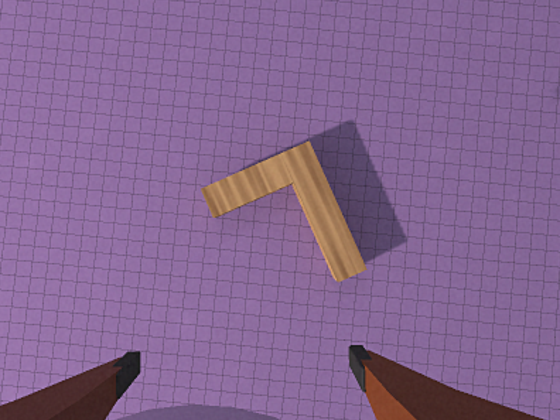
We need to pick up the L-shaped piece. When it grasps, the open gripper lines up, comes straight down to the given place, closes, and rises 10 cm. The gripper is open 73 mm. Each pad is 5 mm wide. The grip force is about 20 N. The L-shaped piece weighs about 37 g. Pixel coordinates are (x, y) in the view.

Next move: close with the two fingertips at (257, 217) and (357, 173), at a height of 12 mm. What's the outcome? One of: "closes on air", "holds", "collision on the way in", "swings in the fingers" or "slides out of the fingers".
holds
